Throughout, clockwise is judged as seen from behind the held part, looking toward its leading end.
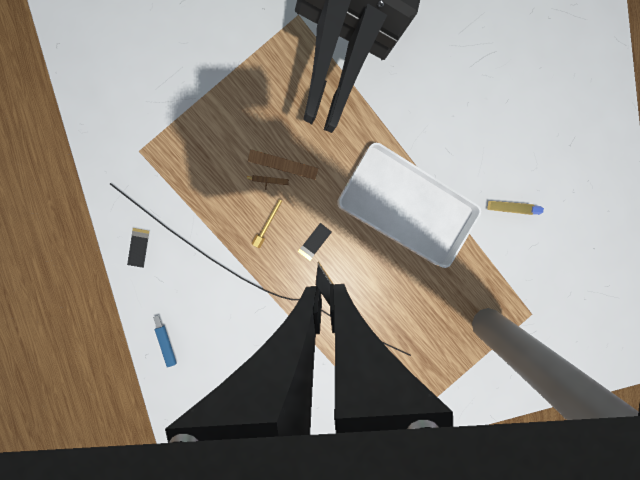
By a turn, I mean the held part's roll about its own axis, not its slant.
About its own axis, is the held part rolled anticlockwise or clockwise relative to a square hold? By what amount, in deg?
27° anticlockwise

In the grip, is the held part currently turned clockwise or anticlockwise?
anticlockwise
